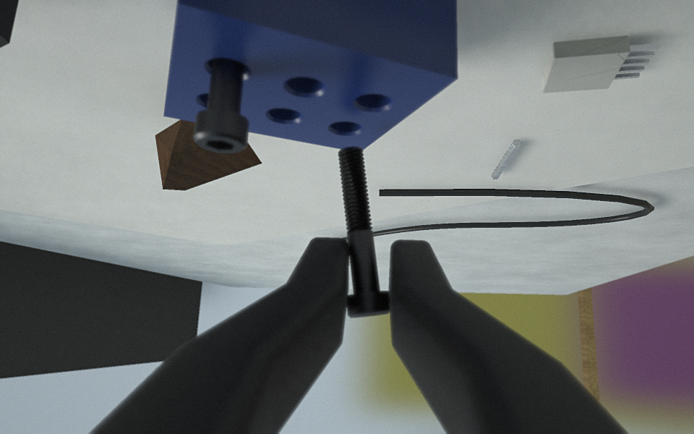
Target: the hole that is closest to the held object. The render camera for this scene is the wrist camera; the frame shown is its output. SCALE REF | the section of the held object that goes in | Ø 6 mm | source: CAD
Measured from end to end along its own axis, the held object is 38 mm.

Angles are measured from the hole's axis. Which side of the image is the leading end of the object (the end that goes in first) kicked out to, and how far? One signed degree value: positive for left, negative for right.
8°
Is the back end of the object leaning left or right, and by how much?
Right, 8°
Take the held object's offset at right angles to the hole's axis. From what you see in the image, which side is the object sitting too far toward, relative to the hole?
The right
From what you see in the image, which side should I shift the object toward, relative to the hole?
The left
